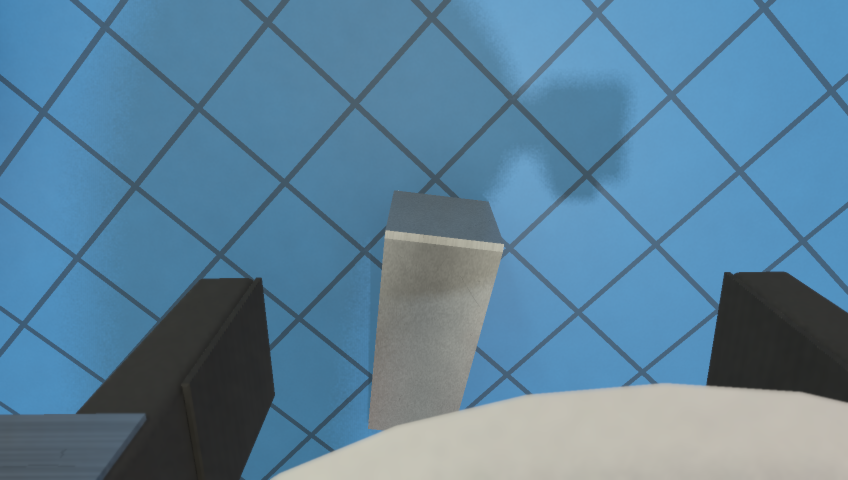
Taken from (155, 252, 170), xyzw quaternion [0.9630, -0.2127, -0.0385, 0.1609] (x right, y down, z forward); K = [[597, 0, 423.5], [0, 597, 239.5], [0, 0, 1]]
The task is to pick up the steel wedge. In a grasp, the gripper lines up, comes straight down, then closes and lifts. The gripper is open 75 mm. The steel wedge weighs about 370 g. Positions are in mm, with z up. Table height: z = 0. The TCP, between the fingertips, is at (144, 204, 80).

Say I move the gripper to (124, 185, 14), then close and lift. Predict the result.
It's held firmly, and lifts cleanly.

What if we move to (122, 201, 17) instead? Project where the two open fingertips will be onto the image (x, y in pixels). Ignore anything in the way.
(259, 267) and (531, 264)

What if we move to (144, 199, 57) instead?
(309, 304) and (669, 299)

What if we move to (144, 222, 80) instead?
(212, 246) and (682, 241)

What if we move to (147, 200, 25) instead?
(336, 243) and (627, 239)

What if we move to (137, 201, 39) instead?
(290, 275) and (605, 271)
